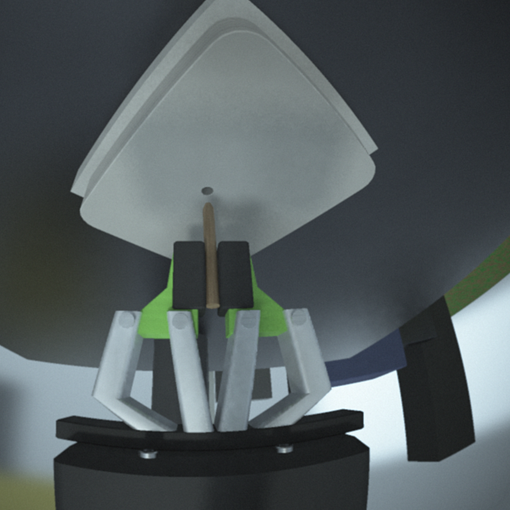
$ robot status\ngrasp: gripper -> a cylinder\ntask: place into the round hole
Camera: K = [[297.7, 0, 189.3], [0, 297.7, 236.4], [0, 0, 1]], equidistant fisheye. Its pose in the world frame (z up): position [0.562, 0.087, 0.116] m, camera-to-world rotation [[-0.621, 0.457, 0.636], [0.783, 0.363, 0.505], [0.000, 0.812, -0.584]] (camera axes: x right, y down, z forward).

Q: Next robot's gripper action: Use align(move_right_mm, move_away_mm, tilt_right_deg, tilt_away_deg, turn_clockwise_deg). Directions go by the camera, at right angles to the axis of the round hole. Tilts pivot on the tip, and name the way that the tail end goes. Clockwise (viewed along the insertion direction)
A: align(0.0, -0.1, 0, 0, 0)

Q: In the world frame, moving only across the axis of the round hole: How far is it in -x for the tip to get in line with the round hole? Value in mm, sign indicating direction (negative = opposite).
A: 0

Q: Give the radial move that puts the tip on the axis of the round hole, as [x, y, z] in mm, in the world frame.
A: [-0.1, -0.1, 0.0]

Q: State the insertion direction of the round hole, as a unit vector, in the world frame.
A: [0.00, 0.00, -1.00]

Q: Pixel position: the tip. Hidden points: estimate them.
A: (208, 204)

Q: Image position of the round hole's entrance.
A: (207, 191)

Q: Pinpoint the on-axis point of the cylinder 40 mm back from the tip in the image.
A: (212, 304)

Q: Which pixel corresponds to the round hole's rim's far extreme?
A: (207, 195)

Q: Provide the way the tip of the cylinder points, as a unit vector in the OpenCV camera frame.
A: [0.00, -0.81, 0.58]

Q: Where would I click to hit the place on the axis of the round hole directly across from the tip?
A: (208, 204)

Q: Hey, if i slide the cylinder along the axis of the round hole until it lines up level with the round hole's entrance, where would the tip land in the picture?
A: (207, 191)
